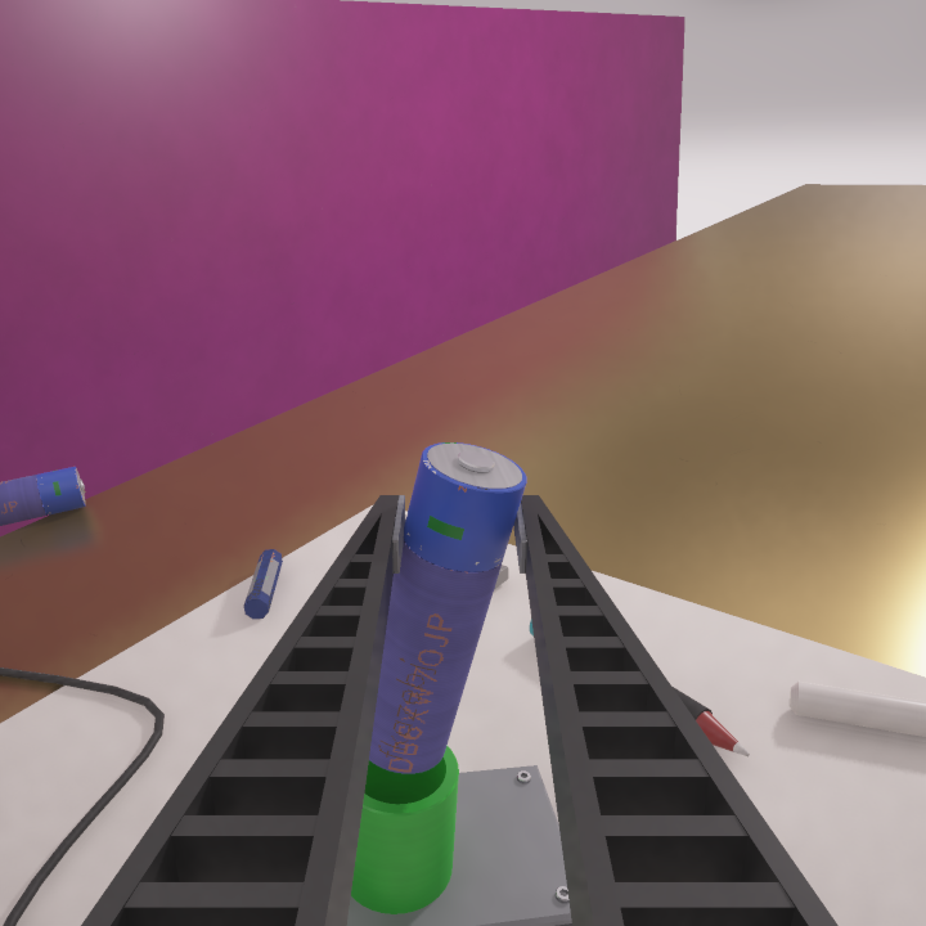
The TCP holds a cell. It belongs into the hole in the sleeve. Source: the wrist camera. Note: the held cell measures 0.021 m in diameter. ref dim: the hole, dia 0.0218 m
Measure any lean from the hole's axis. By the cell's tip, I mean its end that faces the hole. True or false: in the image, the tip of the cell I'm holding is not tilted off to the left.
False
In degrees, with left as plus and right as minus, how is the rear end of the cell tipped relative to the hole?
-11°
